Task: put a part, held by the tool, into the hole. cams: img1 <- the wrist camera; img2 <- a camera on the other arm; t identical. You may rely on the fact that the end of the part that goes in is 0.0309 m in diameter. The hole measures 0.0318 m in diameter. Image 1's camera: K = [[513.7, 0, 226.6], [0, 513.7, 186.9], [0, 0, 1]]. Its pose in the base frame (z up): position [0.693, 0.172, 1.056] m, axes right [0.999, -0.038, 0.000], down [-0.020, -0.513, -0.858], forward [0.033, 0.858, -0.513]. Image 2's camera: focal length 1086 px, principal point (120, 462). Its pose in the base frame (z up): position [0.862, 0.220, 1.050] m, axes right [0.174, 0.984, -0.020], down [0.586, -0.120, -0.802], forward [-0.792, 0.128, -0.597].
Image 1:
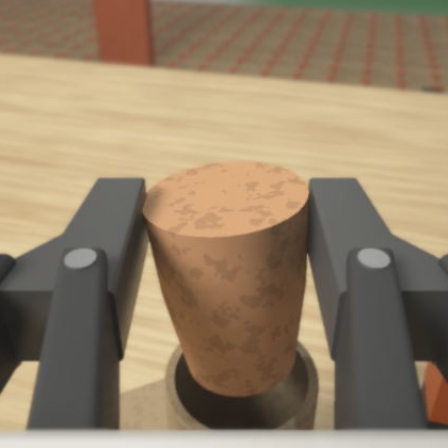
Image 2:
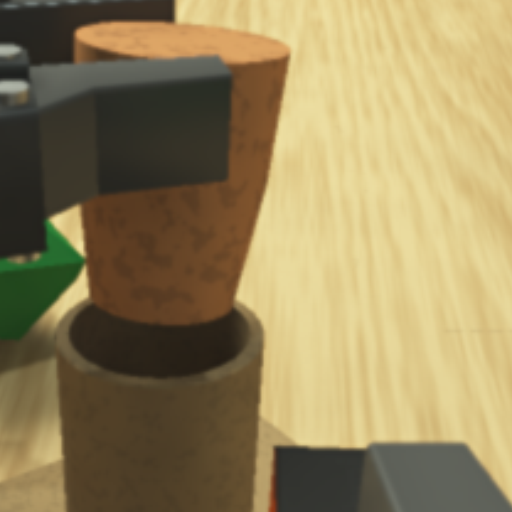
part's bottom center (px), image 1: (241, 353)
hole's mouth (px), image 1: (241, 373)
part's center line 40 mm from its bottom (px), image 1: (225, 199)
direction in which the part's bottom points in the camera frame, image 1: [0.09, 0.90, 0.43]
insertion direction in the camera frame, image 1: [0.00, 0.86, 0.51]
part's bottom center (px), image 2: (161, 295)
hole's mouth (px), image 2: (159, 329)
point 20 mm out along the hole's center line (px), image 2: (159, 222)
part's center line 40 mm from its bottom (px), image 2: (182, 49)
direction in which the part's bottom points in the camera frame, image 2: [-0.06, 0.86, 0.51]
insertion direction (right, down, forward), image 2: [0.02, 0.80, 0.60]
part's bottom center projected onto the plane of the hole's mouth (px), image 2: (161, 329)
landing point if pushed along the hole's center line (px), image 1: (240, 372)
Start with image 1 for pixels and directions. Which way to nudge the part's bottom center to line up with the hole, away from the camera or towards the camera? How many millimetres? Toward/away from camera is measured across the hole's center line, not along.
towards, 0.3 mm
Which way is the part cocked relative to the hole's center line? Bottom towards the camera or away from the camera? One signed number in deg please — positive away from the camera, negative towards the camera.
-5
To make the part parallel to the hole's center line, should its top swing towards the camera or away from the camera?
towards
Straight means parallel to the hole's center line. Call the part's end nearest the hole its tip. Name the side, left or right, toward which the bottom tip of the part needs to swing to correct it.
left
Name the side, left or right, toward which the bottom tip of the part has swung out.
right
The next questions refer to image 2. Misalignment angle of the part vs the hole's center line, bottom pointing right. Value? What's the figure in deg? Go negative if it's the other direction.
-5
